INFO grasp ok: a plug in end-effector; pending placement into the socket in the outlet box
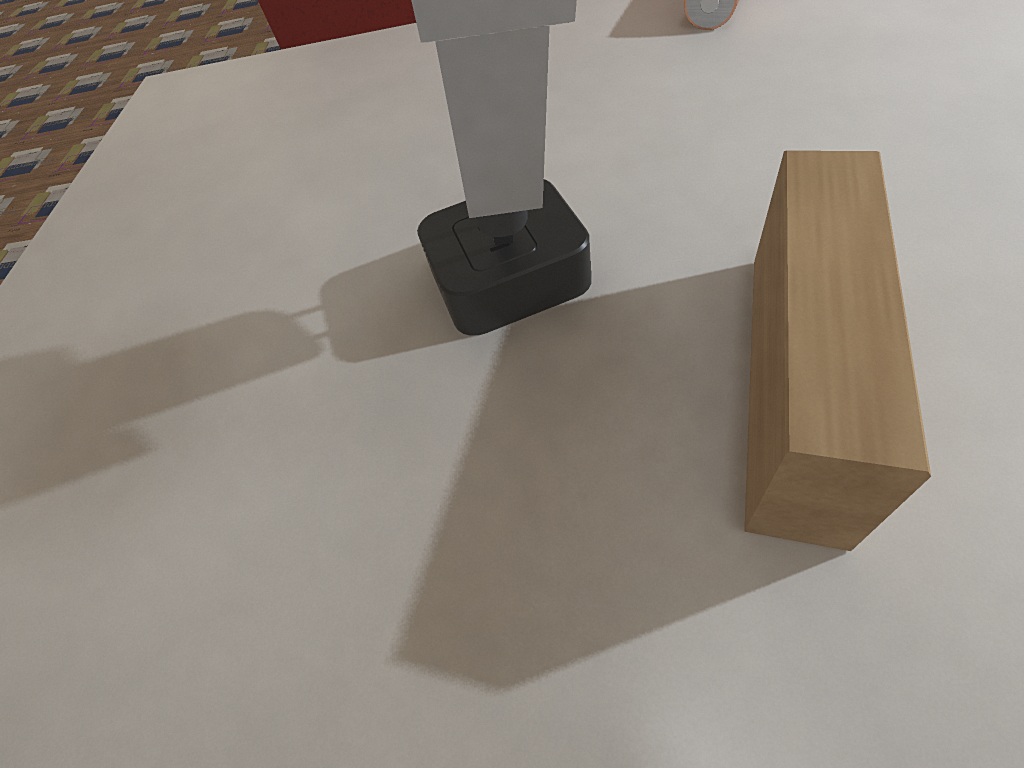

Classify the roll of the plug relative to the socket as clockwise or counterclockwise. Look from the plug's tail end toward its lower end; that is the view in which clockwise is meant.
Clockwise
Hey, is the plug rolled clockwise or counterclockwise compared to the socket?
Clockwise
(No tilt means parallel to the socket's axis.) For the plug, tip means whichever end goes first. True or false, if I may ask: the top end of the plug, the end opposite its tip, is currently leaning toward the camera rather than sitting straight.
True
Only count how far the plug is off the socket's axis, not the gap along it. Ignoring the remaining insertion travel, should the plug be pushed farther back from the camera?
No.
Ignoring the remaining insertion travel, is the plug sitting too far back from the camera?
Yes.
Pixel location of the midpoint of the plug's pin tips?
(501, 226)
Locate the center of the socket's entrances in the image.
(493, 236)
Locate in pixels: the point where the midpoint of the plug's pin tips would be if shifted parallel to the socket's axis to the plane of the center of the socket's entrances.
(502, 232)
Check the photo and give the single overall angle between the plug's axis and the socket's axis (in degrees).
20.8
